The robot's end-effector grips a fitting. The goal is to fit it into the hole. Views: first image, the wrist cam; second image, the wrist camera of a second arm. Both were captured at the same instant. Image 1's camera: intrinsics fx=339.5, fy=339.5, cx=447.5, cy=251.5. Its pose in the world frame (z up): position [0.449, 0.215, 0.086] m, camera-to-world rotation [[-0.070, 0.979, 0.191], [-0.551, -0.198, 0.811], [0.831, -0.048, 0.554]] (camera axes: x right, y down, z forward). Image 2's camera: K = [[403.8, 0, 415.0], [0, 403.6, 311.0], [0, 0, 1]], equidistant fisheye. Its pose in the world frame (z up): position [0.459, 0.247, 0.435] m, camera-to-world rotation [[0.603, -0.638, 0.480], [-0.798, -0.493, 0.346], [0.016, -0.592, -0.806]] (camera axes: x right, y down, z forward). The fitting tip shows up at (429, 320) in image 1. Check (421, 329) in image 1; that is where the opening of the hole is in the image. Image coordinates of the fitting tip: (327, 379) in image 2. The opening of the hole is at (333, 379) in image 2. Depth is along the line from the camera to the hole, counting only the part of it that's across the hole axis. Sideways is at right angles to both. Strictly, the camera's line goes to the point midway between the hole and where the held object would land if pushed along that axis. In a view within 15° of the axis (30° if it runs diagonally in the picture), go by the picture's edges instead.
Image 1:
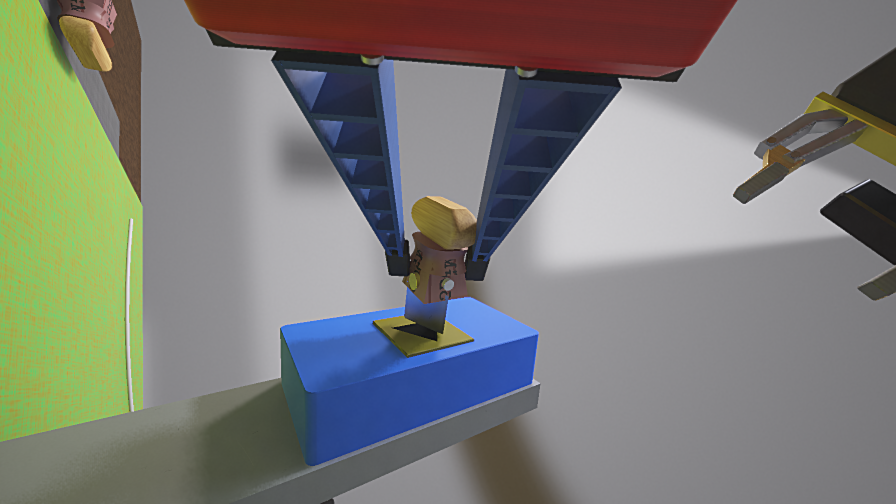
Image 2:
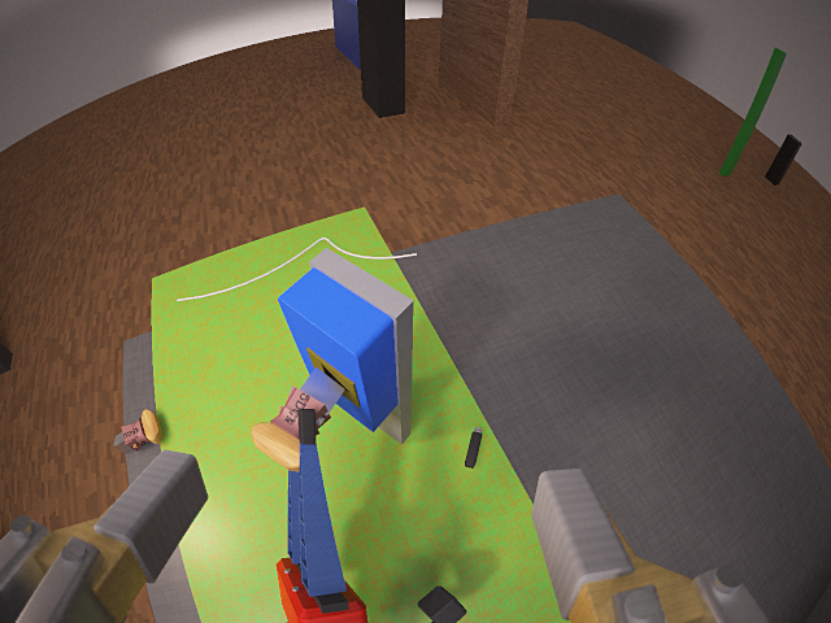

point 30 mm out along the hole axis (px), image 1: (424, 277)
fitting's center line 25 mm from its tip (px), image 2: (308, 407)
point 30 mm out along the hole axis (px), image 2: (304, 408)
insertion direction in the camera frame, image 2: [0.60, -0.64, 0.48]
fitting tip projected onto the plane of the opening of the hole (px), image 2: (331, 375)
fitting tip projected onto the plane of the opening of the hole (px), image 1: (429, 327)

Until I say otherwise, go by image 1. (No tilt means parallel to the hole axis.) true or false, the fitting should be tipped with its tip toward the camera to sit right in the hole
true

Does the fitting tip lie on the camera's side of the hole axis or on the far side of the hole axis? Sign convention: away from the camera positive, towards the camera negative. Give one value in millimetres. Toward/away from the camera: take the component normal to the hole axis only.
3.2

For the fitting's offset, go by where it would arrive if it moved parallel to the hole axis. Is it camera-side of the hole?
No.

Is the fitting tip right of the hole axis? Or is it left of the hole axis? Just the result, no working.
right

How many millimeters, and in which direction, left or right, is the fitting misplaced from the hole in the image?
4.4 mm, right

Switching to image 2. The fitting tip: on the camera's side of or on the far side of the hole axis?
camera's side

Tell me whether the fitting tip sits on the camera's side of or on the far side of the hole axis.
camera's side
